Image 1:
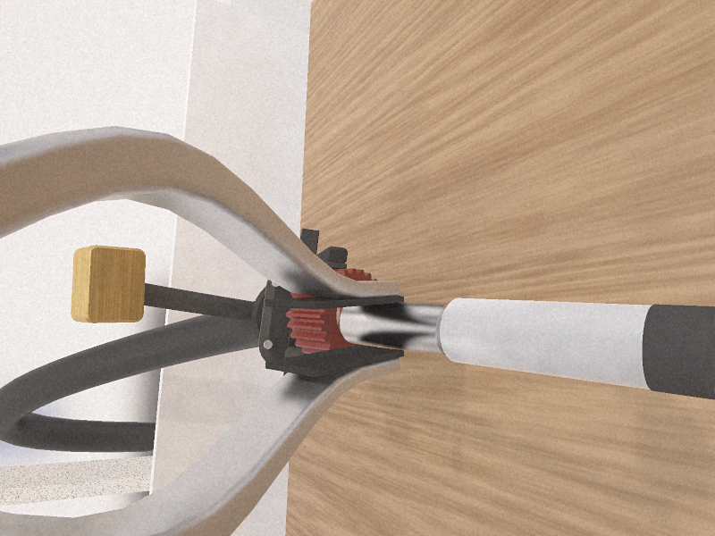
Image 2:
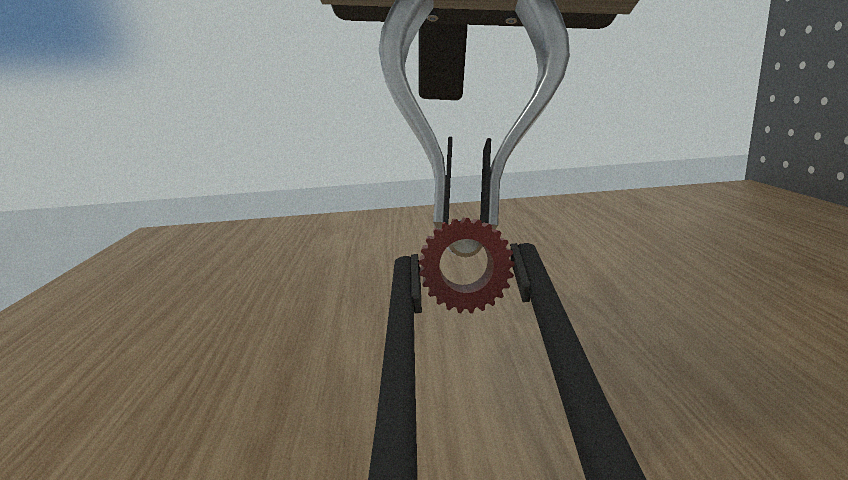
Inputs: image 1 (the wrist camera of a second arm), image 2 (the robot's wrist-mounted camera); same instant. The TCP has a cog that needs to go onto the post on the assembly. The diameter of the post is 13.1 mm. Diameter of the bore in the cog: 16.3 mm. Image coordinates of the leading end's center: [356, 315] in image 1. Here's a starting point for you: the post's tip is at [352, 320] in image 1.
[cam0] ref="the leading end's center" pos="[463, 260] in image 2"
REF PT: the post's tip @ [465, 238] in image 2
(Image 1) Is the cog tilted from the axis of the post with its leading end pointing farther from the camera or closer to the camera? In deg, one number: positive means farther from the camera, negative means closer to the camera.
-3
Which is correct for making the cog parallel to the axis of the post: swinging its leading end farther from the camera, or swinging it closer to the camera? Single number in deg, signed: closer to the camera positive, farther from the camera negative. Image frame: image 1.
-3
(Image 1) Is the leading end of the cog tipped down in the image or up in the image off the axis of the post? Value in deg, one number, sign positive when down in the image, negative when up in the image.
-1
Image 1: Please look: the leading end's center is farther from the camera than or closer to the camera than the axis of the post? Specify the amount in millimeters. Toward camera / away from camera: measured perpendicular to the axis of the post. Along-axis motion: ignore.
Farther, 7 mm
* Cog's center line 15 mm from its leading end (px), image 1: [324, 313]
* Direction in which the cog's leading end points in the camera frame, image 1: [0.70, -0.03, -0.72]
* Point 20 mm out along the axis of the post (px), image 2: [469, 239]
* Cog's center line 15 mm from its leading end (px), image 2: [466, 265]
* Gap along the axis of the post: 5 mm
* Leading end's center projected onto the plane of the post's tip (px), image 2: [462, 259]
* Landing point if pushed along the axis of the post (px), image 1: [369, 316]
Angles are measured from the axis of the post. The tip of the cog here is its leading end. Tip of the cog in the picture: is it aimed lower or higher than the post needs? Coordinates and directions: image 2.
higher
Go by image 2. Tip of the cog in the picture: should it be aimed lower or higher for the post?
lower
